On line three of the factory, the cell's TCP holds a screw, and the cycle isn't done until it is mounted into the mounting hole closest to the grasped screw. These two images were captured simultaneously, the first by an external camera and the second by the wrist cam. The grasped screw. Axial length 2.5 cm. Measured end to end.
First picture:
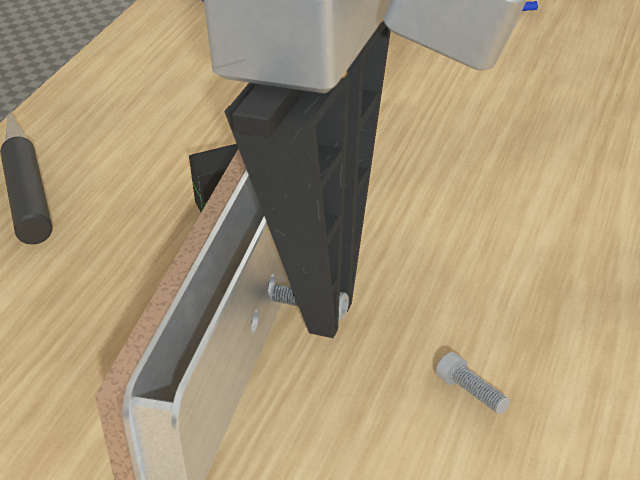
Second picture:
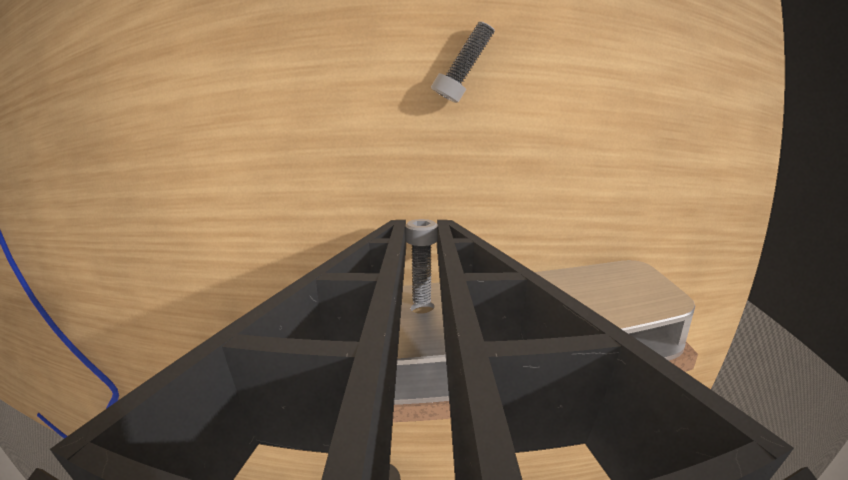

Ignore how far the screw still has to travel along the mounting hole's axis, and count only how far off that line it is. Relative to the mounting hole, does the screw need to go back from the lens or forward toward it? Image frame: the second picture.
Forward toward the lens, 3.5 mm.
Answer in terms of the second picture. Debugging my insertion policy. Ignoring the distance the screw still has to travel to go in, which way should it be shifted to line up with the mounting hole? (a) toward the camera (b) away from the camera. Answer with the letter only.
a
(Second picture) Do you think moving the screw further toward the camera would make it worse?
No
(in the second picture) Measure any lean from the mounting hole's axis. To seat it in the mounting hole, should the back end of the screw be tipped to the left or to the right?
left
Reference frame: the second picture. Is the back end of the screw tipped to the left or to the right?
right
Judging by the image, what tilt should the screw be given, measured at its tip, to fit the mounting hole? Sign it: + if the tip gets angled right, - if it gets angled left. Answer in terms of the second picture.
5.8°
